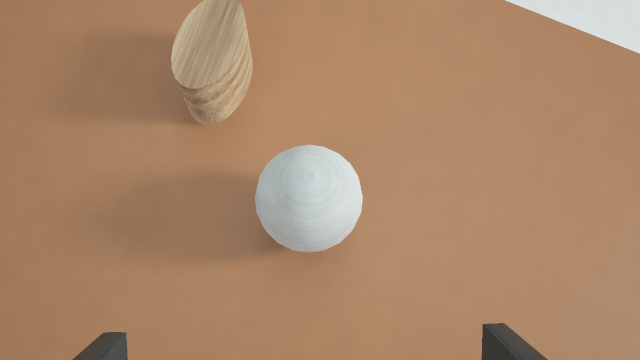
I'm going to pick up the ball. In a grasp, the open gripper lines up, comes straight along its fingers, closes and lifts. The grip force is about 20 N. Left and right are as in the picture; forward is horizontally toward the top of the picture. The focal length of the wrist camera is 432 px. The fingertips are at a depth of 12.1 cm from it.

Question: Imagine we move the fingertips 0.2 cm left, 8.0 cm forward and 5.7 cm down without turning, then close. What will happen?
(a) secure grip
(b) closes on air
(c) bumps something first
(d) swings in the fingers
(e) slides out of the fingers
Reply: e
